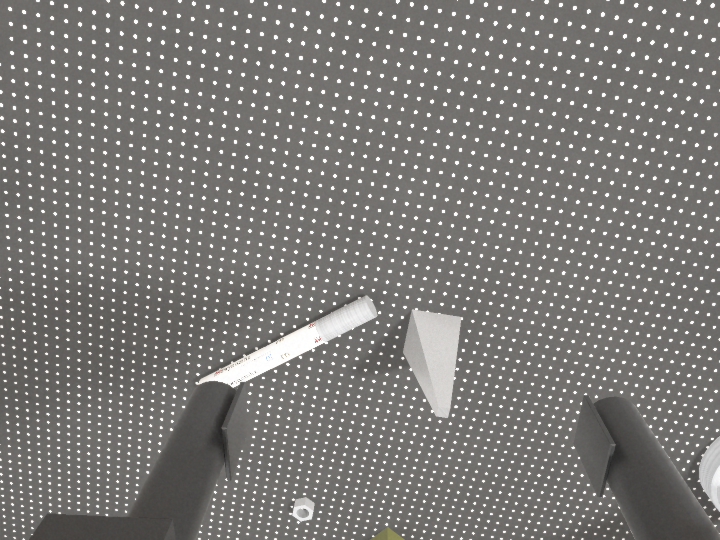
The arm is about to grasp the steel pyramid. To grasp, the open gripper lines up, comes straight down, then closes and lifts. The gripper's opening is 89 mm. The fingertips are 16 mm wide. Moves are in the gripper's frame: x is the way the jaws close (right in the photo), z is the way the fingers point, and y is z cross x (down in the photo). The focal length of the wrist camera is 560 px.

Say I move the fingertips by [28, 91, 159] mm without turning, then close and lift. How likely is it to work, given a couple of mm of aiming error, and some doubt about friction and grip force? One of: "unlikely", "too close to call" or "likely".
too close to call

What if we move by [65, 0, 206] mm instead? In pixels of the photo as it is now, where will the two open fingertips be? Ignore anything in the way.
[432, 200] and [580, 204]

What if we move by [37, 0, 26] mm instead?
[383, 359] and [673, 370]
